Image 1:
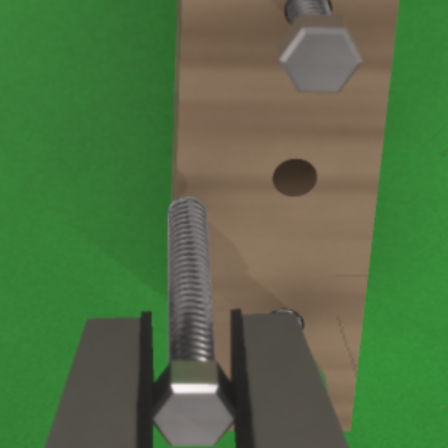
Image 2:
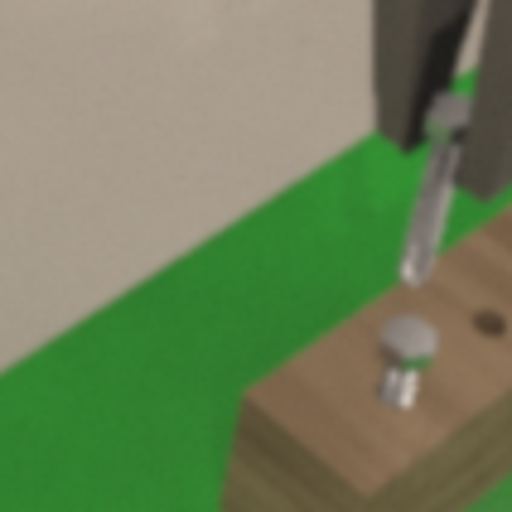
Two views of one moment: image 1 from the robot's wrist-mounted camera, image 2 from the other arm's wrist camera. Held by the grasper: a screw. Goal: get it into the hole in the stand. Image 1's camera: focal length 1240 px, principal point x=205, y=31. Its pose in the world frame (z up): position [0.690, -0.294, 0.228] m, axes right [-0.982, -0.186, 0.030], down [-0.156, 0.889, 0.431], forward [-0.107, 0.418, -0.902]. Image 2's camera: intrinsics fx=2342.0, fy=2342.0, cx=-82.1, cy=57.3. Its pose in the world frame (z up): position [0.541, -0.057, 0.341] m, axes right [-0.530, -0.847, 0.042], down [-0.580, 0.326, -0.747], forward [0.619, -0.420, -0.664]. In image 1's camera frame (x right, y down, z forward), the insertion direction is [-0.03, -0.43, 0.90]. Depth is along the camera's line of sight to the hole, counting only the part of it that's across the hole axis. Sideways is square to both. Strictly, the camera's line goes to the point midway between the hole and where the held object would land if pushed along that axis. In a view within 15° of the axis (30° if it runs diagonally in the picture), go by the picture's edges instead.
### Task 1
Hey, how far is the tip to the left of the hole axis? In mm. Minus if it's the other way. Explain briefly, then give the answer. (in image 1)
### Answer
Tip at x=187, y=211, hole at x=294, y=177
Gap along the axis ≈ 1.9 mm
Pushed straight in, it lands at x=187, y=200
Its miss has a component of 109.7 px to the left
Scale that way ≈ 10.01 px/mm
Offset = 109.7 / 10.01 = 11.0 mm
Final answer: 11.0
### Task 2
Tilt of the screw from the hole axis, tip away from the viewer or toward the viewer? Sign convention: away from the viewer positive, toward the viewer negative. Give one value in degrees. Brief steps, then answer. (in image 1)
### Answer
Tip at x=187, y=211
20 mm back along its center line: x=191, y=344
If it were straight, that would be at x=191, y=344
The difference has a component of 0.0 px toward the viewer
At about 9.43 px/mm, that's 0.0 / 9.43 = 0.0 mm
Its tail end leans asin(0.0 / 20) = 0° that way
Final answer: 0
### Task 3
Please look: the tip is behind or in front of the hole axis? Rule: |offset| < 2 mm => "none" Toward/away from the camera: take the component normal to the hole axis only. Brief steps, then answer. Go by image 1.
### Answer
Image 1: tip at x=187, y=211, hole at x=294, y=177
Image 2: tip at x=412, y=274, hole at x=489, y=323
Let g be the gap along the axis, d the offset away from image 1's camera, and s the offset to the right in image 1
s ≈ -11.0 mm
In image 1 it looks 1.5 mm out along the axis: 0.54 g + 0.84 d + 0.07 s = 1.5
In image 2 it looks 2.9 mm out along the axis: 0.7 g - 0.67 d - 0.24 s = 2.9
Solving: g = 1.8 mm, d = 1.5 mm
Final answer: none
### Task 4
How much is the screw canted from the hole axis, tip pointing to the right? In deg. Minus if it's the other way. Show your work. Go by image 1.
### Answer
Tip at x=187, y=211
20 mm back along its center line: x=191, y=344
If it were straight, that would be at x=191, y=344
The difference has a component of 0.0 px to the right
At about 11.86 px/mm, that's 0.0 / 11.86 = 0.0 mm
Its tail end leans asin(0.0 / 20) = 0° that way
Final answer: 0
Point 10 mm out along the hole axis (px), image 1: x=305, y=236
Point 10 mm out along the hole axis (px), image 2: x=506, y=268
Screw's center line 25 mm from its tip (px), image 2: x=450, y=132
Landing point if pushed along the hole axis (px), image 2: x=410, y=284
